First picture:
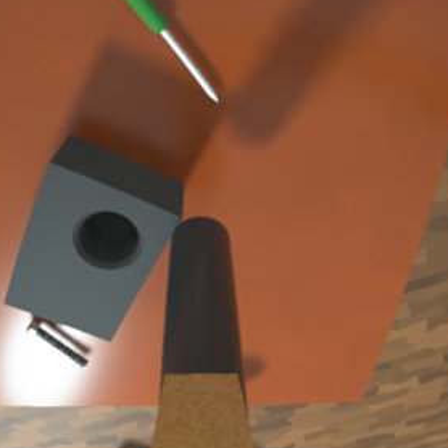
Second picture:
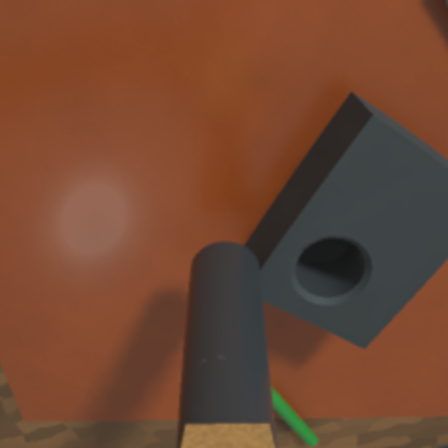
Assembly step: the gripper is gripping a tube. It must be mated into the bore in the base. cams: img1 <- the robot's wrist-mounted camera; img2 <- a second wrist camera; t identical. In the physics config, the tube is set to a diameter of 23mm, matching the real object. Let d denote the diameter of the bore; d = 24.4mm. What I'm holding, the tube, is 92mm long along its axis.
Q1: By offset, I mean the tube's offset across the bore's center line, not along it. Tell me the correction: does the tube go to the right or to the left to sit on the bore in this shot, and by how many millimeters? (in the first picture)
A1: To the left, 35.7 millimeters
